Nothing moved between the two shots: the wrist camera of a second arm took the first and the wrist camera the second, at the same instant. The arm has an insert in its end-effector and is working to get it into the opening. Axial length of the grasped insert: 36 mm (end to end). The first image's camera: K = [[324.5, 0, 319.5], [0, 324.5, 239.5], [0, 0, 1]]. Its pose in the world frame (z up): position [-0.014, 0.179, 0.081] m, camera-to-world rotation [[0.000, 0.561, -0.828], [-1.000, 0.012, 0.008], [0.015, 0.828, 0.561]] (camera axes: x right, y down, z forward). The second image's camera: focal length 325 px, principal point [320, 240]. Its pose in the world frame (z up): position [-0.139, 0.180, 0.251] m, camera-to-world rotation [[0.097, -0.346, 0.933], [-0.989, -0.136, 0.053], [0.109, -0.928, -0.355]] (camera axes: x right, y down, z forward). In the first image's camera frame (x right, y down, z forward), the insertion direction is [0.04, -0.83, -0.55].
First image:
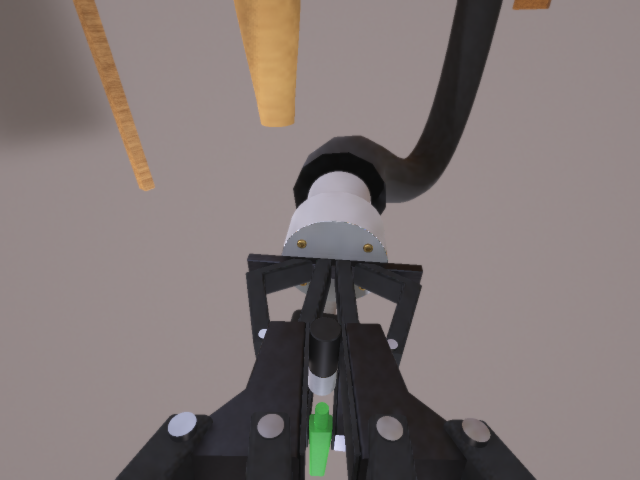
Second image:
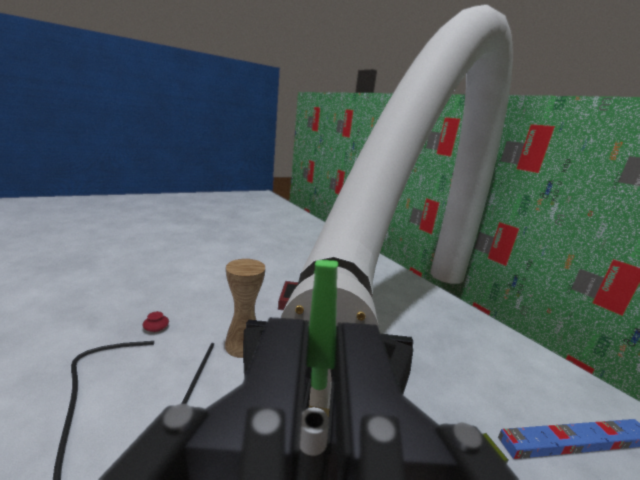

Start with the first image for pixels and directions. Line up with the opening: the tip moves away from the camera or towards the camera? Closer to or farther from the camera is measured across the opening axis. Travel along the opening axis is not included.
Away
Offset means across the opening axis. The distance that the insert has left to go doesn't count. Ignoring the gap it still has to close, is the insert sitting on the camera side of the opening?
Yes
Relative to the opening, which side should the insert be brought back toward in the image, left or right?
Left
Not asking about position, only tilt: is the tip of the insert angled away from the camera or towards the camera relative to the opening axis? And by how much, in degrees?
5 degrees away
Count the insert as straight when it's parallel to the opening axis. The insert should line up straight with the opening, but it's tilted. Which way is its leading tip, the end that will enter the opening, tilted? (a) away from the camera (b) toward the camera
a
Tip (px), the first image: [322, 408]
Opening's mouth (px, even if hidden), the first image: [321, 382]
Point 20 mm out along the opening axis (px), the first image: [319, 417]
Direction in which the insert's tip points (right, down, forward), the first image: [0.05, -0.88, -0.47]
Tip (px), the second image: [319, 384]
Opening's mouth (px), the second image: [314, 419]
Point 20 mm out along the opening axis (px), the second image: [318, 363]
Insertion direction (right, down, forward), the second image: [-0.06, 0.94, 0.34]
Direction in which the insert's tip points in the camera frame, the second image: [-0.05, 0.97, 0.25]
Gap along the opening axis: 11.2 mm
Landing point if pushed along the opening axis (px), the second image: [316, 415]
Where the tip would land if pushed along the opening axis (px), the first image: [323, 387]
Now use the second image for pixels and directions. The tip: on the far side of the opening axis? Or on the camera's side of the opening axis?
Far side
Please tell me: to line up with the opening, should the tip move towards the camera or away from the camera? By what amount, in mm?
1.6 mm towards
